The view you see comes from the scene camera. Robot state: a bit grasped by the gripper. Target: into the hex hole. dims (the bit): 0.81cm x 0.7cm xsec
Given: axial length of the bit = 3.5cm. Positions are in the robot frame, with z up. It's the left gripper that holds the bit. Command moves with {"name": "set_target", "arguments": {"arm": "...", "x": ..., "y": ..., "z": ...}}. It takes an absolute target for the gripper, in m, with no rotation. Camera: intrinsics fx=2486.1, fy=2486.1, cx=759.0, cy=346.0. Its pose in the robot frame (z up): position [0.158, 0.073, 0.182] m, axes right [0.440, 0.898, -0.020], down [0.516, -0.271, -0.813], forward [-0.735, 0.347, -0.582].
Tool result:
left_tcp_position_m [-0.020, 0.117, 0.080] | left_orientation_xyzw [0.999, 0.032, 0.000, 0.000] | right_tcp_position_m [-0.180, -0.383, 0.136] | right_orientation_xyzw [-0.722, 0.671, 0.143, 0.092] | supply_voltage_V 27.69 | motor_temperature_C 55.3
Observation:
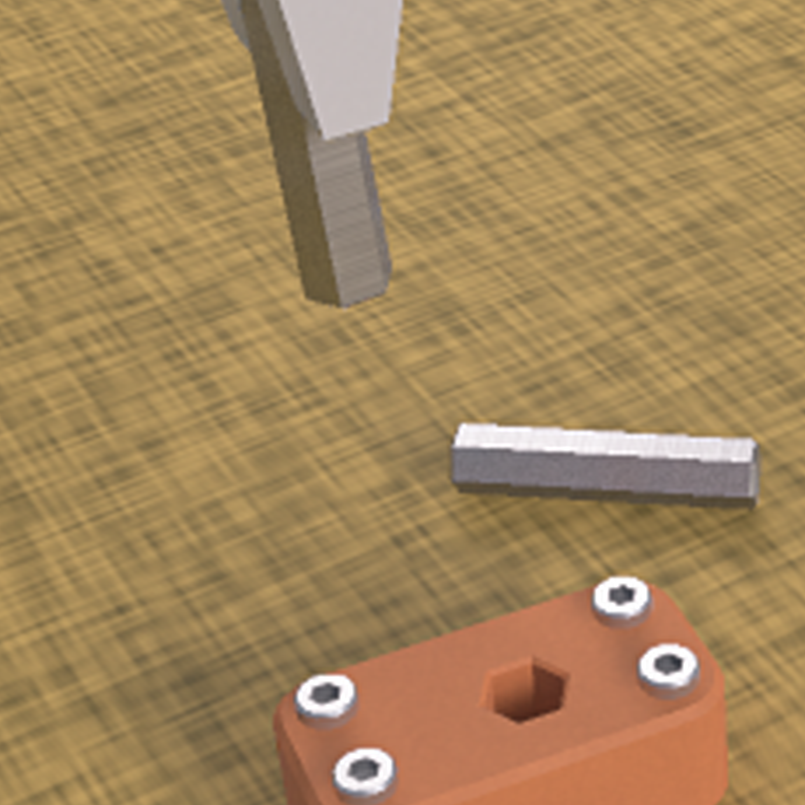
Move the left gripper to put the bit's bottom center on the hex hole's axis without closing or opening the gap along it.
{"name": "set_target", "arguments": {"arm": "left", "x": -0.015, "y": 0.127, "z": 0.080}}

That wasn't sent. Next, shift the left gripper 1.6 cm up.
{"name": "set_target", "arguments": {"arm": "left", "x": -0.020, "y": 0.117, "z": 0.096}}
